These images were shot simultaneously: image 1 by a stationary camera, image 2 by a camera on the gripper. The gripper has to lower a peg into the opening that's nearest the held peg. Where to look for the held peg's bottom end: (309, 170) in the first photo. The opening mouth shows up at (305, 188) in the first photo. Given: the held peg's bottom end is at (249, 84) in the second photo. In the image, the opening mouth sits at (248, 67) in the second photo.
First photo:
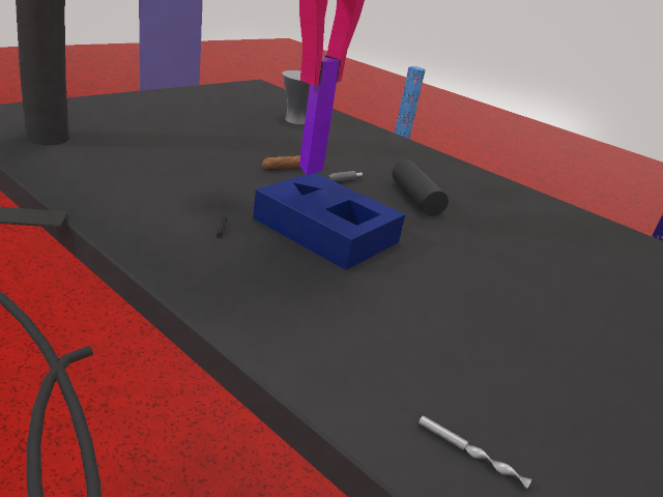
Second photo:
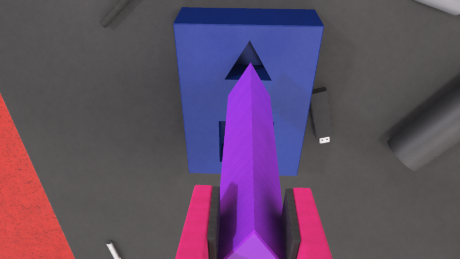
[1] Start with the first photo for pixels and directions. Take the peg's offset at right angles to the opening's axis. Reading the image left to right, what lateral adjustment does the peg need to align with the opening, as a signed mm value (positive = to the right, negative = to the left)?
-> -1 mm
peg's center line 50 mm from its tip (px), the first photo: (317, 118)
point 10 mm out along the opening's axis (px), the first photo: (307, 179)
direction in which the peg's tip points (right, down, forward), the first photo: [-0.14, 0.86, 0.49]
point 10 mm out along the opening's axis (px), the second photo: (248, 75)
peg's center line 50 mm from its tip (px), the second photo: (250, 144)
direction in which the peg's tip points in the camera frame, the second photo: [0.04, -0.60, 0.80]
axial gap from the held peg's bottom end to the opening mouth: 19 mm
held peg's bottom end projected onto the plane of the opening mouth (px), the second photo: (249, 69)
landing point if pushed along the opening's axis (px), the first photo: (306, 189)
